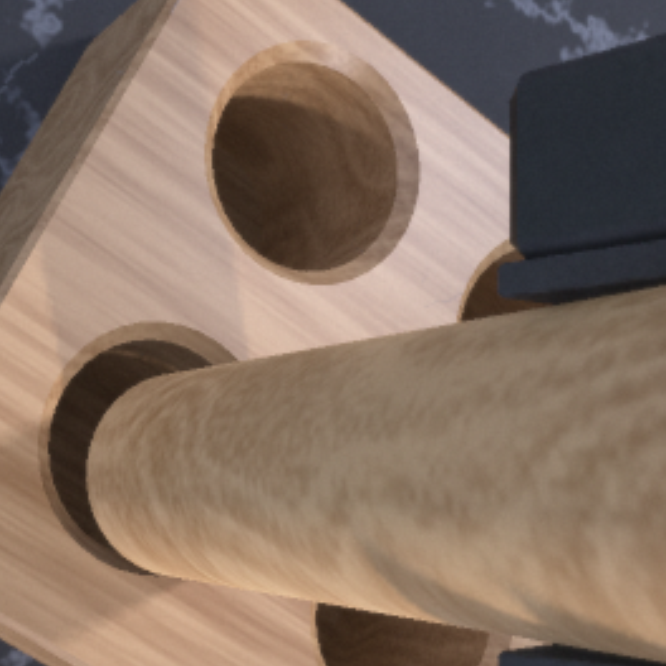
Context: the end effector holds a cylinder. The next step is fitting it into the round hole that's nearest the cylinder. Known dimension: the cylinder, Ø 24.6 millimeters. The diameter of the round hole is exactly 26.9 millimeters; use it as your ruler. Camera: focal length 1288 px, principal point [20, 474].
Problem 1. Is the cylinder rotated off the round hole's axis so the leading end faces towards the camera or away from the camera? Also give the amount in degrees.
towards, 1 deg

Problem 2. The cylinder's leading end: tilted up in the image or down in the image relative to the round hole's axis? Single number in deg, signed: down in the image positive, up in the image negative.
0

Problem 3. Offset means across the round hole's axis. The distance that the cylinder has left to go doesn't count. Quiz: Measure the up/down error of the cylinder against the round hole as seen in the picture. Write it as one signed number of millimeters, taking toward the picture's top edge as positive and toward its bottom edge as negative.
-3.3 mm

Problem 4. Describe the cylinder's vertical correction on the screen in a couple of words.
Move it up

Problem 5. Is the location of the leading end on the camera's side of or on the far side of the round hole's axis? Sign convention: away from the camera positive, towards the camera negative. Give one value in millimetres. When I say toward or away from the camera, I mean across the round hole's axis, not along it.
+2.4

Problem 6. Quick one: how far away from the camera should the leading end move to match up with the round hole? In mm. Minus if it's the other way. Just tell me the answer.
-2.4

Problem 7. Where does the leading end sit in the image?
[181, 475]

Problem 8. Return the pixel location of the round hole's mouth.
[158, 448]

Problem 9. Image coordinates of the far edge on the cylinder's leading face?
[270, 472]

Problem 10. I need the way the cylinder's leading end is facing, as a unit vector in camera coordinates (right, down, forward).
[-0.31, 0.00, 0.95]

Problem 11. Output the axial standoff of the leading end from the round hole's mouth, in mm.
1.2 mm

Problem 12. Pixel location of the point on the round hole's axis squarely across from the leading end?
[162, 448]

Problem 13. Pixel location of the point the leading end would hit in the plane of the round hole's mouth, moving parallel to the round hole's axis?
[176, 475]

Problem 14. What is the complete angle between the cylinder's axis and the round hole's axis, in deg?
1 deg
